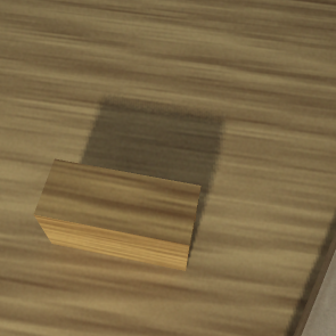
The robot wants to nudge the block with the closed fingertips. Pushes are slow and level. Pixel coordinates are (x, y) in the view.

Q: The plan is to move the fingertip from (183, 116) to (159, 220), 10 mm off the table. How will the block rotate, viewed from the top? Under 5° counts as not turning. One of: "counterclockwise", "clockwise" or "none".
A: clockwise
